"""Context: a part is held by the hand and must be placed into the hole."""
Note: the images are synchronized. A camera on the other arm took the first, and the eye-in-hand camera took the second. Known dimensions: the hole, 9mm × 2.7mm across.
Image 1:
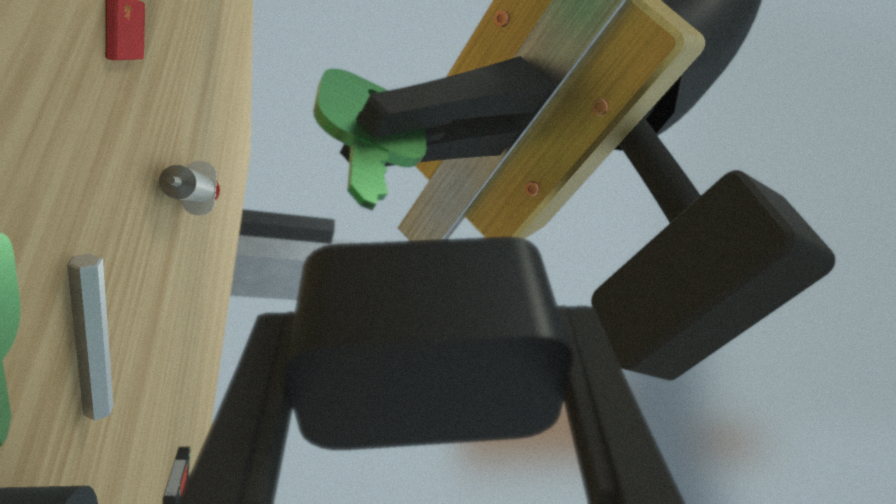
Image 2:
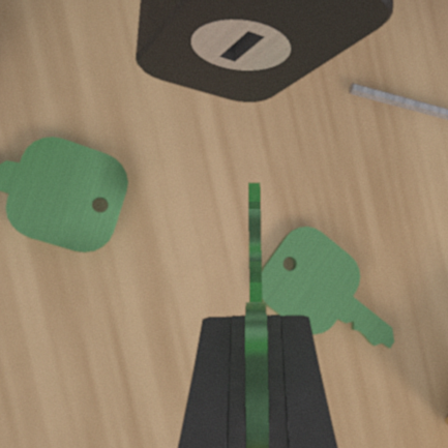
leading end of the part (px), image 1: [368, 205]
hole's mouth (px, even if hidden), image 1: [416, 297]
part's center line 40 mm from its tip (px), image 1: [373, 98]
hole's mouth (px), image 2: [241, 46]
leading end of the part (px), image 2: [254, 184]
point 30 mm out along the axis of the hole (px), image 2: [229, 253]
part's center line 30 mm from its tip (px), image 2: [256, 377]
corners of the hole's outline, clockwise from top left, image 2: [218, 56], [248, 30], [265, 36], [234, 61]
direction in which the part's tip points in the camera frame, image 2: [-0.02, -0.99, 0.11]
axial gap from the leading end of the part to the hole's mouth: 17.2 mm
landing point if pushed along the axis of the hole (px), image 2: [259, 81]
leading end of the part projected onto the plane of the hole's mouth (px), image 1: [365, 266]
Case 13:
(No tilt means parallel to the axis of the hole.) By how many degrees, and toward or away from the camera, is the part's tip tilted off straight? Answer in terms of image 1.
4 degrees, away from the camera.
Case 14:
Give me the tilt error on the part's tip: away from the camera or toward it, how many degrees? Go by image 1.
Away from the camera, 4°
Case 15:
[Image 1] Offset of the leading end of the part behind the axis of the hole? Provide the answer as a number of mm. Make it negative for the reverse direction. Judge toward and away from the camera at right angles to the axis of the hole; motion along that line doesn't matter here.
-7.3
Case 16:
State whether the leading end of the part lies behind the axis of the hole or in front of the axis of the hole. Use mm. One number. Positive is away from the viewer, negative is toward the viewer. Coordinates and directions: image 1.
-7.3
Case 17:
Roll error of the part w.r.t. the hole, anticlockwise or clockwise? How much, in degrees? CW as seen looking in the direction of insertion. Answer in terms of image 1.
anticlockwise, 30 degrees
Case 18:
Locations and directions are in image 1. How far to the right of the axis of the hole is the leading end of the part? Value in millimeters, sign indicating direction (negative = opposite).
-8.4
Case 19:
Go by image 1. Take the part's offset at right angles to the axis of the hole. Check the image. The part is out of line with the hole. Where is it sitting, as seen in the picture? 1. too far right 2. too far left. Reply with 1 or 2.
2
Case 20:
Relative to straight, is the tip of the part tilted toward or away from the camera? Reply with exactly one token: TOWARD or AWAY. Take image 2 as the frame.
TOWARD
